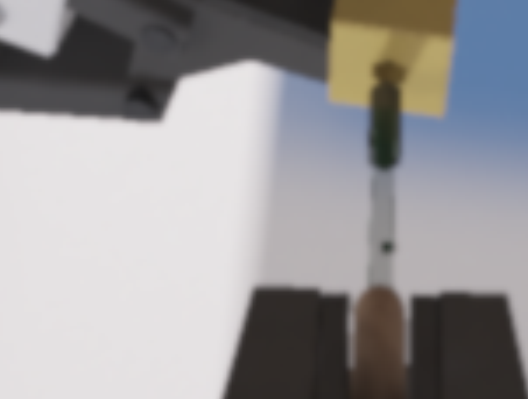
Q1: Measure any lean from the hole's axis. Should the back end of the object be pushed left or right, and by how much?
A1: Left, 4°
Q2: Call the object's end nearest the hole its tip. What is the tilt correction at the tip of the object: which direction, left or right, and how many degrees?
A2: Right, 4°
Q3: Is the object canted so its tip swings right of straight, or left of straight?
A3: Left
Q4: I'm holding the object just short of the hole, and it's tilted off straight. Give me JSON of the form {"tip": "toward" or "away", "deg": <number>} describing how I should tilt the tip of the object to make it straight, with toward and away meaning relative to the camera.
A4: {"tip": "toward", "deg": 14}
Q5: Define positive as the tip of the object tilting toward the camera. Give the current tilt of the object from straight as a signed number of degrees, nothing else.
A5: -14
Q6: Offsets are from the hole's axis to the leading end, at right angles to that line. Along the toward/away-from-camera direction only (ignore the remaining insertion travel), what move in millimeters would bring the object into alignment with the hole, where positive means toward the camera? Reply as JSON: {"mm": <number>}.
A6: {"mm": 1.2}
